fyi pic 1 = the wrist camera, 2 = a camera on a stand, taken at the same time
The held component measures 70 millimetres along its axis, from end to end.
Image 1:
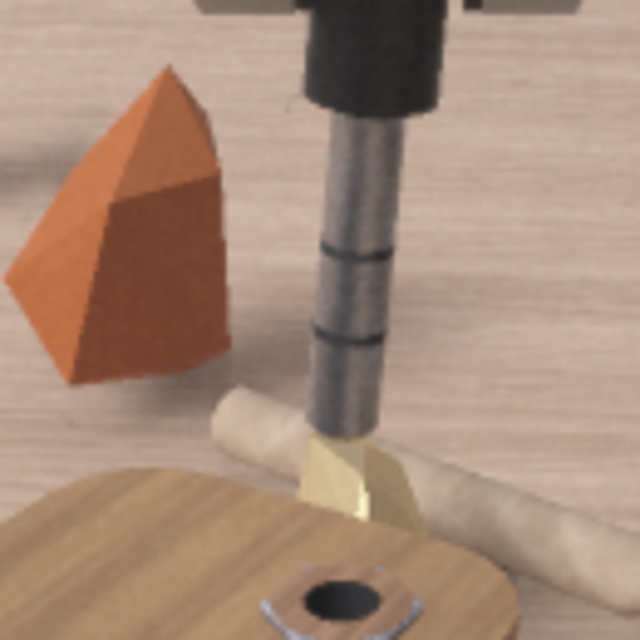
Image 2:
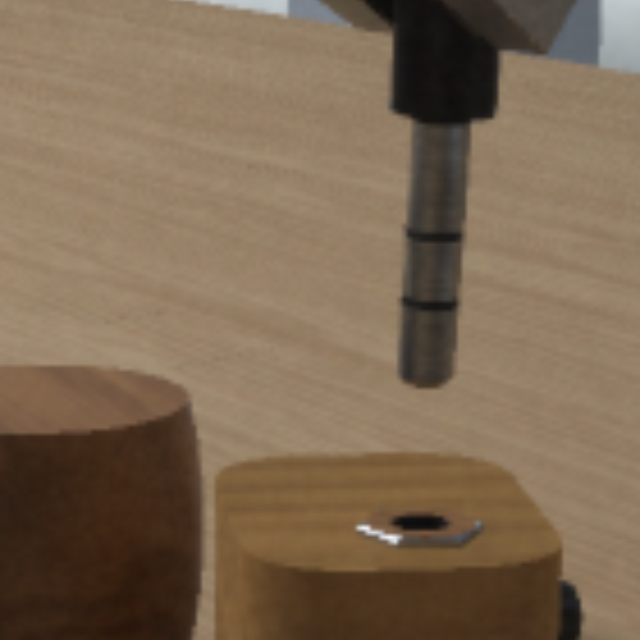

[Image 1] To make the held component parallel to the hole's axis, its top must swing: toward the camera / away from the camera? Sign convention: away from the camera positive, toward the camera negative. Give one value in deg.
1.1

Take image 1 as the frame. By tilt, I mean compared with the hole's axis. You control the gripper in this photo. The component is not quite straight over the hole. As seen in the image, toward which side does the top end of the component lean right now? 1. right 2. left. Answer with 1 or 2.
1

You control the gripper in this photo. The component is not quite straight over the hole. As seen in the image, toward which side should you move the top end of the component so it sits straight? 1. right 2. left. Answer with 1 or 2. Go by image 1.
2

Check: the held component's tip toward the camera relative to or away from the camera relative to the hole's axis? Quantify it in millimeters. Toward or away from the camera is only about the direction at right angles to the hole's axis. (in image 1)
Away, 0.1 mm
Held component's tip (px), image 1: x=341, y=429
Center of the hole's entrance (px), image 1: x=342, y=601
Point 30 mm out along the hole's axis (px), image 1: x=340, y=276
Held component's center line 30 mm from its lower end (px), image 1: x=370, y=96
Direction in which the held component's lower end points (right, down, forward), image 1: [-0.09, 0.98, 0.19]
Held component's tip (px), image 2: x=424, y=382
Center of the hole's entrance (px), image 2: x=420, y=523
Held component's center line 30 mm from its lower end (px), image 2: x=442, y=110
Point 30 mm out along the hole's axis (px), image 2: x=426, y=256
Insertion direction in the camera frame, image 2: [0.00, 0.95, 0.32]
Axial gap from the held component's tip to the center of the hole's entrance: 16.0 mm
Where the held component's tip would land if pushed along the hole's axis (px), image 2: x=421, y=522
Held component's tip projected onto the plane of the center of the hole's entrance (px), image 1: x=342, y=600
